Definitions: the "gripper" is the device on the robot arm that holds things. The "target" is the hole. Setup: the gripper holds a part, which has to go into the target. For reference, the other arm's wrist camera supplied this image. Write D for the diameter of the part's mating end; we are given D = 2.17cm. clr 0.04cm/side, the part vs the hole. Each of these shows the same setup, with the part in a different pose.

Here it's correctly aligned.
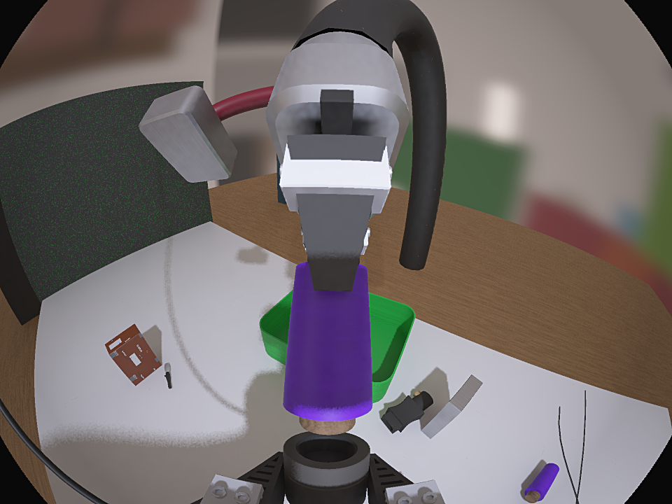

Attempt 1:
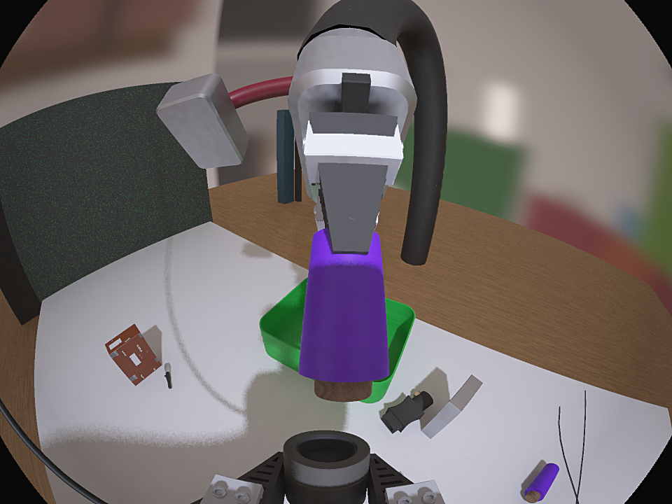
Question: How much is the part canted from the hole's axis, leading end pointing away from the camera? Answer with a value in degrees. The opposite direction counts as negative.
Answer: -2
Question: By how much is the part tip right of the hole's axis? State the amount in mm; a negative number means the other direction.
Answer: 5.7
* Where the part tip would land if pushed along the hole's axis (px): (341, 447)
